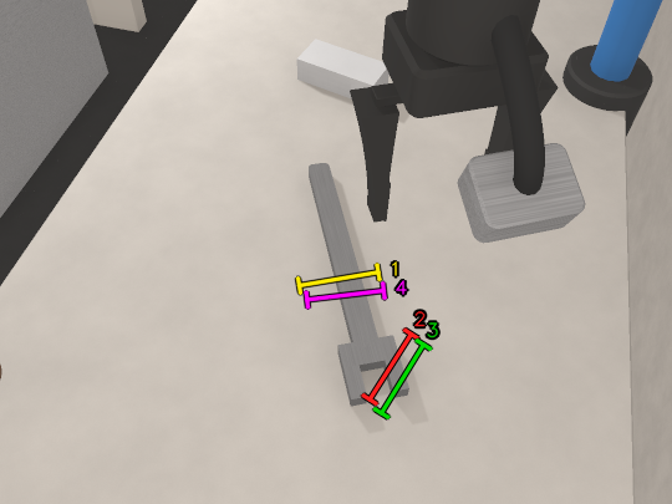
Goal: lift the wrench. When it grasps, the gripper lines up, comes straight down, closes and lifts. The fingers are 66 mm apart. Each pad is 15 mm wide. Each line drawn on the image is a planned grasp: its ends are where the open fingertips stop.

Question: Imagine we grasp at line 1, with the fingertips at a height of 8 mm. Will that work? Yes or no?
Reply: Yes
